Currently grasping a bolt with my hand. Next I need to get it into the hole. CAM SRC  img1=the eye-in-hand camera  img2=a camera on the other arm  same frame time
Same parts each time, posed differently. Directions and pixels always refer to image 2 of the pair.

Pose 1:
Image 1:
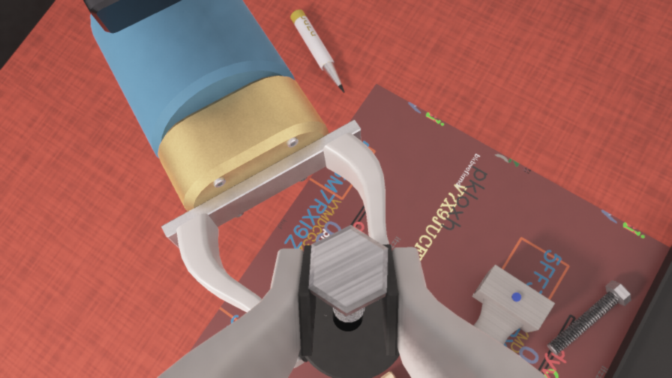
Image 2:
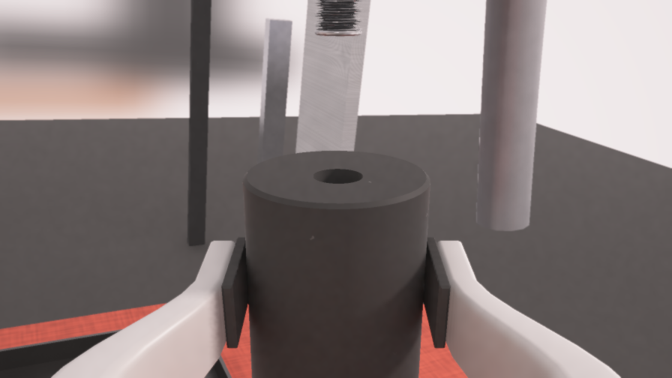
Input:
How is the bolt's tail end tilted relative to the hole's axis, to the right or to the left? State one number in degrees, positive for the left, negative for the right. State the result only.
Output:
0
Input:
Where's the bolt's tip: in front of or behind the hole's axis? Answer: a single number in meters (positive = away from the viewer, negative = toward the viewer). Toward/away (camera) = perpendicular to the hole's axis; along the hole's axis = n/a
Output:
+0.0004
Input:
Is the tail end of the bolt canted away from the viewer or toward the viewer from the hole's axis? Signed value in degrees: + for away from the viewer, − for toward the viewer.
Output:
0

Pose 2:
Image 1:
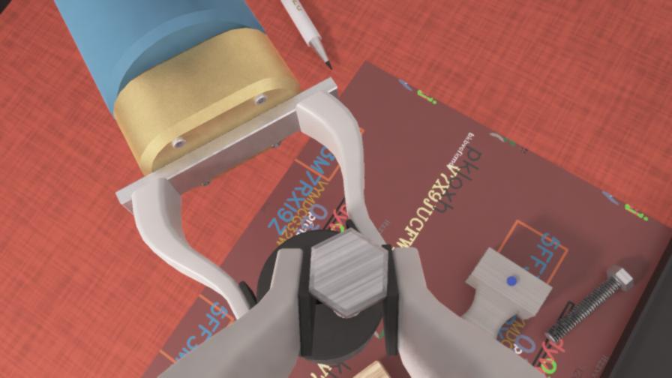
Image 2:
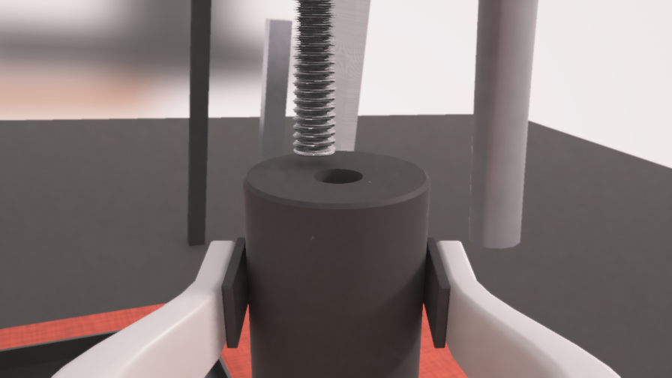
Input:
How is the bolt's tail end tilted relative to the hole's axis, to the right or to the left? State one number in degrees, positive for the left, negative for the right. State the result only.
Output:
0
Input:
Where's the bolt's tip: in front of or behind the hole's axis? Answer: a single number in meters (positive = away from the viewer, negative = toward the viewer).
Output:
+0.0093
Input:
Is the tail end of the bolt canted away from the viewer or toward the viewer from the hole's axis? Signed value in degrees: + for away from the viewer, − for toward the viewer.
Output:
+2
